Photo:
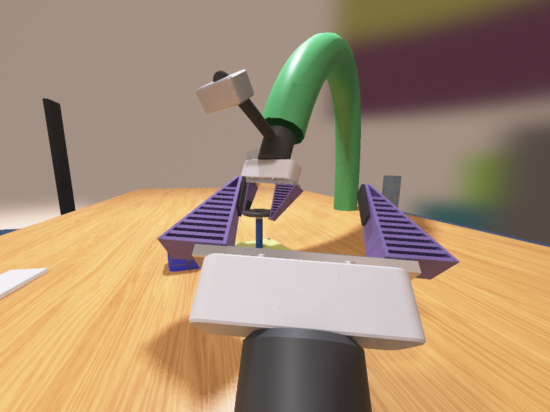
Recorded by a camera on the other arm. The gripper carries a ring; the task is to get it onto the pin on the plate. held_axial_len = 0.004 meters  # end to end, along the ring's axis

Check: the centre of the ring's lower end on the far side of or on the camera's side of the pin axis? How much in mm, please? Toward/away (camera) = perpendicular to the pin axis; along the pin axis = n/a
Can't tell exactly from this view: somewhere between 5 mm to the camera's side and 20 mm to the far side. I'd look again from closer, or from another side.
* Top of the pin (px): [259, 218]
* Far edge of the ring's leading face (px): [259, 211]
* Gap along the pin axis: 6 mm
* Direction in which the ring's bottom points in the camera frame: [-0.01, 0.98, 0.19]
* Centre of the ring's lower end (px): [259, 214]
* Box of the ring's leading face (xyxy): [243, 211, 274, 217]
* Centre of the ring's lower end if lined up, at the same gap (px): [259, 214]
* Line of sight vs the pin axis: 78 degrees
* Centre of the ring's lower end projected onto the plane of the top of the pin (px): [259, 218]
